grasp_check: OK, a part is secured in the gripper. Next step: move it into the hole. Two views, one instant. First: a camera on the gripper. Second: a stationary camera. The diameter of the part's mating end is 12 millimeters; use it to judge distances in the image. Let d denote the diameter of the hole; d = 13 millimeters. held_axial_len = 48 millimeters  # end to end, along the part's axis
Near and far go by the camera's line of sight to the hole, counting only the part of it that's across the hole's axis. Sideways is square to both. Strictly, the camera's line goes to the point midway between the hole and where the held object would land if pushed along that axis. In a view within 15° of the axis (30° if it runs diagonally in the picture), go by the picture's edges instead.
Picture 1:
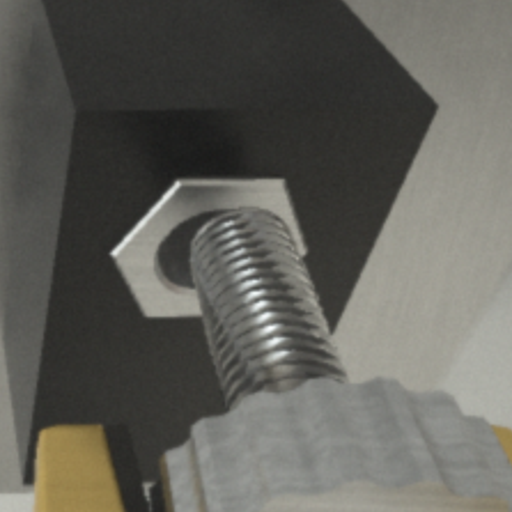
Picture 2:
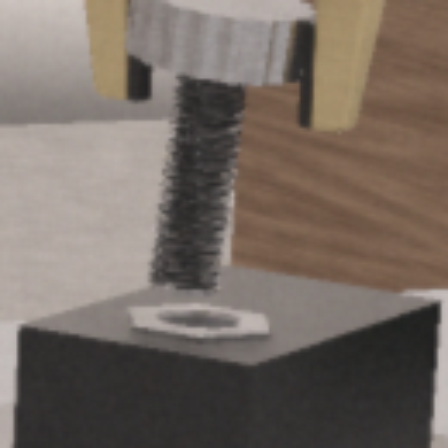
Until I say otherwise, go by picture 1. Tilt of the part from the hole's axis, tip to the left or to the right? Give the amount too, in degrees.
Right, 5°
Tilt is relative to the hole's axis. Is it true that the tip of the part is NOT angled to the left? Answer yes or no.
yes
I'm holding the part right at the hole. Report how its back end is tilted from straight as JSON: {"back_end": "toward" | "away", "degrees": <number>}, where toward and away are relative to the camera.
{"back_end": "toward", "degrees": 5}
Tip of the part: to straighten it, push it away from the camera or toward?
Toward
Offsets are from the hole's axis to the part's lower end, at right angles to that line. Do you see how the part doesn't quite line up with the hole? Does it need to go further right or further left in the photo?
It needs to go further left.
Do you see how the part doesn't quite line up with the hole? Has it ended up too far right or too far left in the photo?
It's ended up too far right.
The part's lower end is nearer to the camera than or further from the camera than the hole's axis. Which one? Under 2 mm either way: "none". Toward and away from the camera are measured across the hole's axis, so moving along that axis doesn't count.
Nearer
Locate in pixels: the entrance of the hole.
(210, 254)
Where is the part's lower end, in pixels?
(239, 246)
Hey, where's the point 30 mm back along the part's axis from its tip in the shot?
(297, 432)
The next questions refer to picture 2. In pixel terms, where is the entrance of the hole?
(200, 318)
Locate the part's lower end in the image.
(182, 286)
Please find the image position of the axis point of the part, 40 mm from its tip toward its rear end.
(218, 44)
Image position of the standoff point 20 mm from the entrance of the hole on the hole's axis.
(207, 197)
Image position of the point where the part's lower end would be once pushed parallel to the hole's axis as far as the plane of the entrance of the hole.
(180, 324)
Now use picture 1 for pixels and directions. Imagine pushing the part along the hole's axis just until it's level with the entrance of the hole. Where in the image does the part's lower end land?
(224, 216)
